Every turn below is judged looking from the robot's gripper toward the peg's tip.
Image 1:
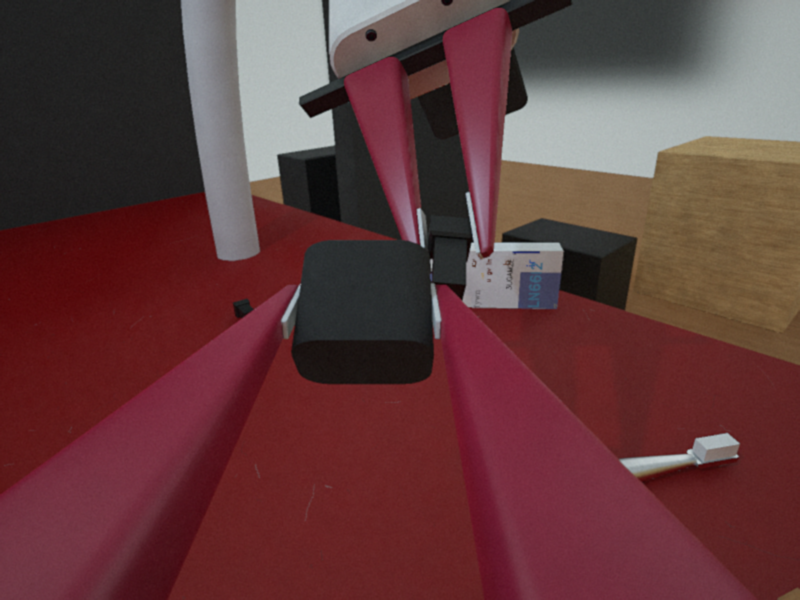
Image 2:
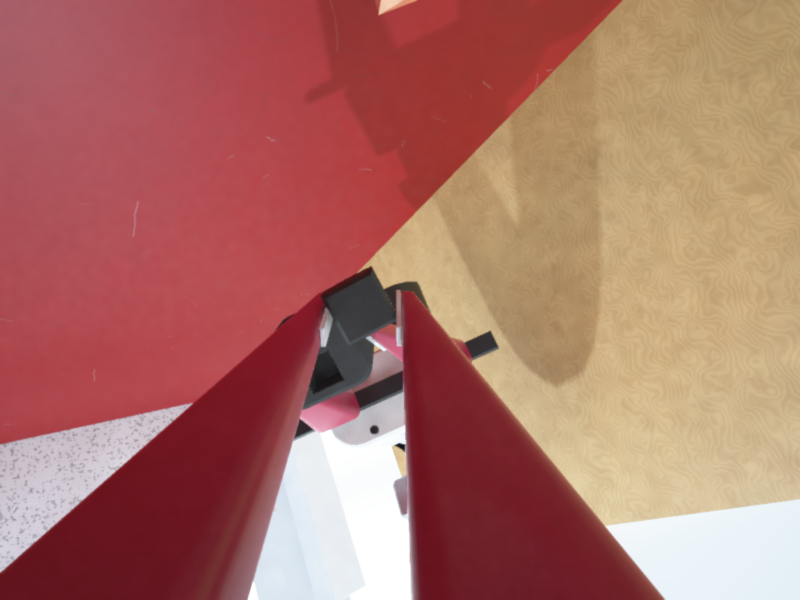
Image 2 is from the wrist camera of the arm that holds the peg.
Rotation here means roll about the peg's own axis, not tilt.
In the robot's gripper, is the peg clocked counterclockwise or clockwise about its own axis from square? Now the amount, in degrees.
27° counterclockwise
